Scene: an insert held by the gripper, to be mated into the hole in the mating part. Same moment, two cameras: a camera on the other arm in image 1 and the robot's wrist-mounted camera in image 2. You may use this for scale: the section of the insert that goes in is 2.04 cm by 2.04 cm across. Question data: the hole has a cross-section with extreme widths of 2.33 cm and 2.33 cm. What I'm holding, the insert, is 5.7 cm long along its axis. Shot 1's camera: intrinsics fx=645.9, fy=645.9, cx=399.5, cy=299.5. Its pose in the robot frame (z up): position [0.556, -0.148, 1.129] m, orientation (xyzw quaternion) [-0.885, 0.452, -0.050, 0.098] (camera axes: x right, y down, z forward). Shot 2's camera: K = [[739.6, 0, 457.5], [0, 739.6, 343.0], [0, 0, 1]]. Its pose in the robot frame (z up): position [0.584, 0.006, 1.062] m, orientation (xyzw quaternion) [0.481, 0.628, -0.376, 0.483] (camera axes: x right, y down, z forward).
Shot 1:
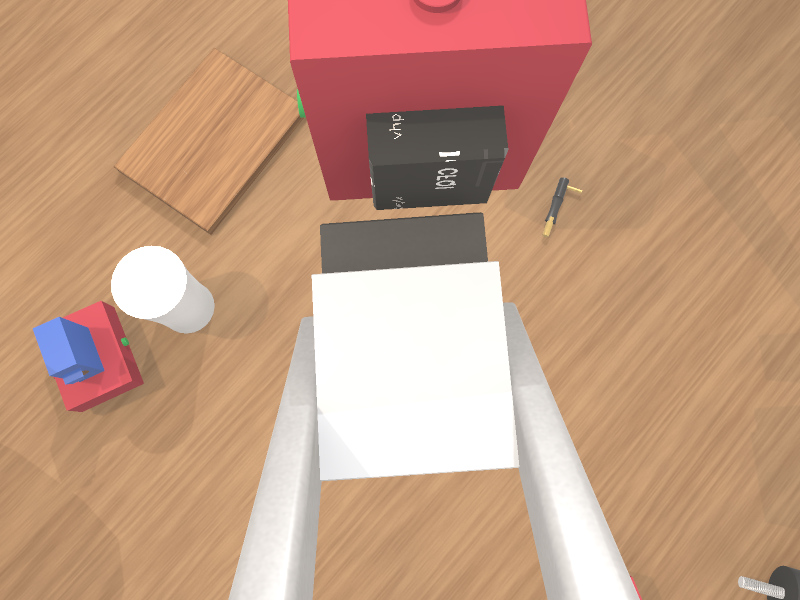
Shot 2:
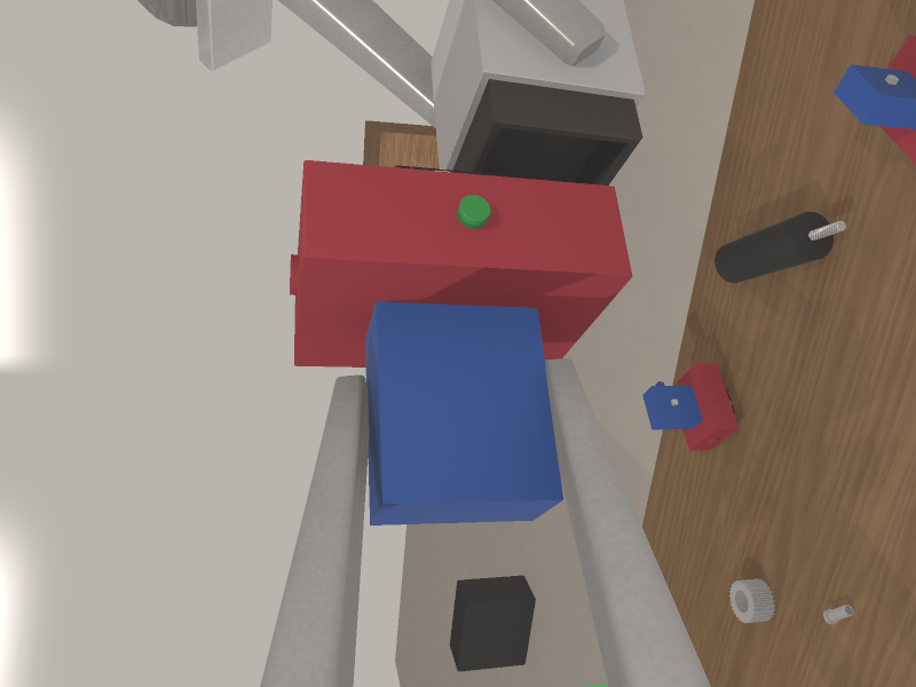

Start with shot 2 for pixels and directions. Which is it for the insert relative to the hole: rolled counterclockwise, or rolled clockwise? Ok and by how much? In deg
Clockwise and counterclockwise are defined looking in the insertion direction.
2° counterclockwise

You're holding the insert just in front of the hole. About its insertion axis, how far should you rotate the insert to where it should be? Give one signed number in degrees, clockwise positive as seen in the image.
+2°

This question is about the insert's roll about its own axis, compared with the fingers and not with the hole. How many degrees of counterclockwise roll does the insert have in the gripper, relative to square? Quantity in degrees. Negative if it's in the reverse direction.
-15
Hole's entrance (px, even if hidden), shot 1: (403, 240)
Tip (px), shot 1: (435, 186)
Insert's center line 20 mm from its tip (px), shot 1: (425, 73)
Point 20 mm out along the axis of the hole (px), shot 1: (395, 141)
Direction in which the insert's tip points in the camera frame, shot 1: [0.07, 0.98, -0.20]
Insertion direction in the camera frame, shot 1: [0.07, 0.98, -0.20]
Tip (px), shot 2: (439, 203)
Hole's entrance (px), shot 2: (542, 179)
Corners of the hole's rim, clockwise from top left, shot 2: (502, 130), (627, 145), (575, 220), (465, 210)
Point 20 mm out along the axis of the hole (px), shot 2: (556, 273)
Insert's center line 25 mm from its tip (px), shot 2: (449, 324)
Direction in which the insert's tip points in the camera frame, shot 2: [-0.08, -0.91, 0.42]
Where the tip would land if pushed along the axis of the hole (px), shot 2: (438, 188)
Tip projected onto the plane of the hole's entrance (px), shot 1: (436, 205)
